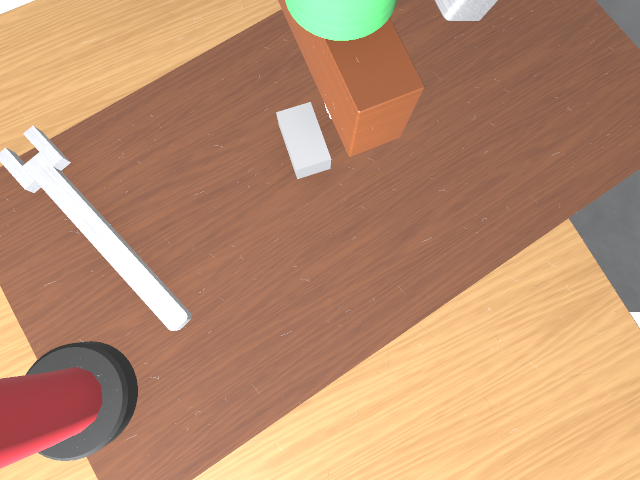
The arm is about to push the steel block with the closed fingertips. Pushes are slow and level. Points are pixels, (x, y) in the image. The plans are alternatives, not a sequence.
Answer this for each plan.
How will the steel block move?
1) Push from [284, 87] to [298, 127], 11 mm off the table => It slides along with almost no turn.
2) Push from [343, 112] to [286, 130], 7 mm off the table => It slides, and turns counterclockwise by about 50° (seen from above).
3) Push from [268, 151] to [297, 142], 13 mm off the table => It slides along with almost no turn.
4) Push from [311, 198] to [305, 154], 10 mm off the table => It slides along with almost no turn.
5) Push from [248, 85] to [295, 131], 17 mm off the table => It slides along with almost no turn.
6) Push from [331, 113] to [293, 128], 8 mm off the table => It slides, and turns counterclockwise by about 35° (seen from above).
